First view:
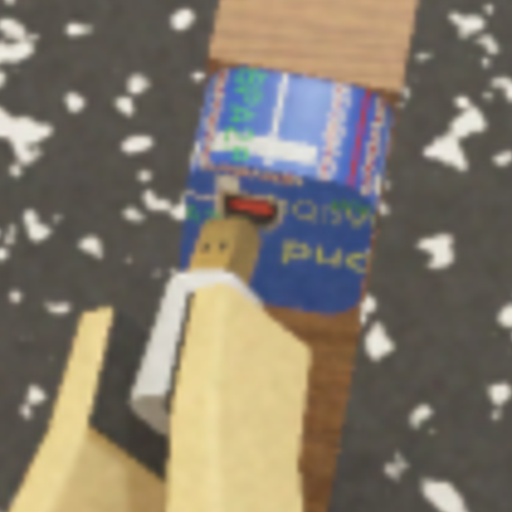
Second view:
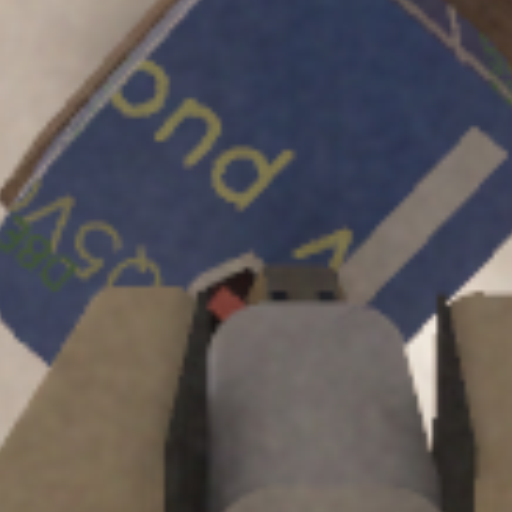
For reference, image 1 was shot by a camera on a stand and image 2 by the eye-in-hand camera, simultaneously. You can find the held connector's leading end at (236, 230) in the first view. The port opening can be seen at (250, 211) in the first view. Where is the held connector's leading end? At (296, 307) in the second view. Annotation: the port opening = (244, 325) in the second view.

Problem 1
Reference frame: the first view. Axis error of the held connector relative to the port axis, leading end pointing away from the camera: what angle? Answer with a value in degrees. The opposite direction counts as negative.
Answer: -3
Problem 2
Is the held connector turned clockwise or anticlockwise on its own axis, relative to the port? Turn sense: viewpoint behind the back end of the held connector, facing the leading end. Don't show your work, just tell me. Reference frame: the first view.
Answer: anticlockwise
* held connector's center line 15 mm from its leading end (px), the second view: (307, 404)
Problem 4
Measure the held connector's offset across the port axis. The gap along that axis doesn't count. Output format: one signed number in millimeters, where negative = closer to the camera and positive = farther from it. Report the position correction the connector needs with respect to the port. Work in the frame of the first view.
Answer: -4.5
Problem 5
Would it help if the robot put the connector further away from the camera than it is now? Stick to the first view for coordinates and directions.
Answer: No
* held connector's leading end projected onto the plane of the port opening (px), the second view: (297, 301)
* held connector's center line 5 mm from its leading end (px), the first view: (228, 255)
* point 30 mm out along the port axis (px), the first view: (218, 367)
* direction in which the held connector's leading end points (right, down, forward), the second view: [-0.08, -0.21, 0.97]
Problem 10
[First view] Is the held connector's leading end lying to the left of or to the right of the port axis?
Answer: left
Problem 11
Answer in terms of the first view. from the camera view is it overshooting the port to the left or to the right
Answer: to the left
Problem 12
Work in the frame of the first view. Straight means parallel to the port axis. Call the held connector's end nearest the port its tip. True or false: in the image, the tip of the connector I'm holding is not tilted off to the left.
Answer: True
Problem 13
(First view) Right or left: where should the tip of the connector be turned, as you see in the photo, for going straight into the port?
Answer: left
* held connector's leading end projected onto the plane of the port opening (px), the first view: (238, 223)
